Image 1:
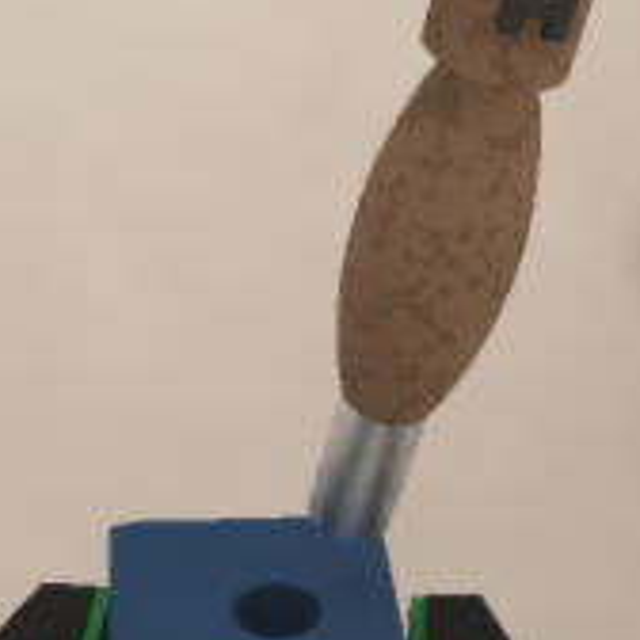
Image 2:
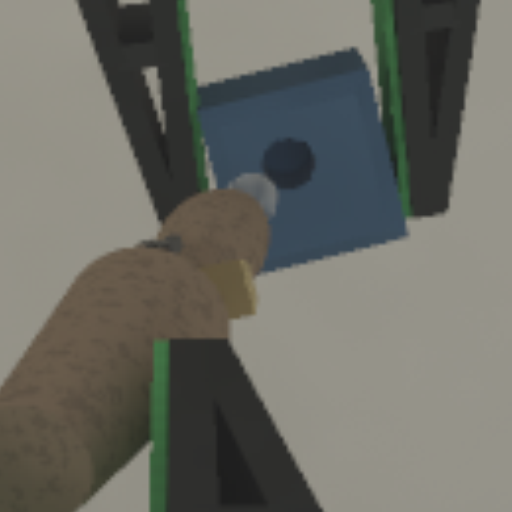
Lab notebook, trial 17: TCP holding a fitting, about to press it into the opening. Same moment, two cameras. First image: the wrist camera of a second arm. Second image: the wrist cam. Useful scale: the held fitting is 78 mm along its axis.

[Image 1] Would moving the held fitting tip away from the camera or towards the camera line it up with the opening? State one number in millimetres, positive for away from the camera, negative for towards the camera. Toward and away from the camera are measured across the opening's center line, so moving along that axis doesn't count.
-1
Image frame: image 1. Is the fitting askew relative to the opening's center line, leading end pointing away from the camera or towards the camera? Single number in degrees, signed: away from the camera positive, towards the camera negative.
+2
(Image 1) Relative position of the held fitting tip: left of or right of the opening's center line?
right
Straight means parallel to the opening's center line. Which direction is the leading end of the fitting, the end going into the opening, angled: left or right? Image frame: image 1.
left
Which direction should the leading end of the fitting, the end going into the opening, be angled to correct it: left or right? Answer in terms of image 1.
right
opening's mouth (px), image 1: (277, 608)
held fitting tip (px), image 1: (348, 514)
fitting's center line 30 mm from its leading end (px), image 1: (480, 100)
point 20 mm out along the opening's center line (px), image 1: (279, 348)
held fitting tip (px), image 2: (252, 197)
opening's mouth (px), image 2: (288, 164)
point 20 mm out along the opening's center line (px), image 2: (301, 210)
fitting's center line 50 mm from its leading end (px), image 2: (134, 340)
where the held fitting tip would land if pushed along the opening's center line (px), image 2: (249, 181)
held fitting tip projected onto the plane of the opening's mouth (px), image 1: (345, 597)
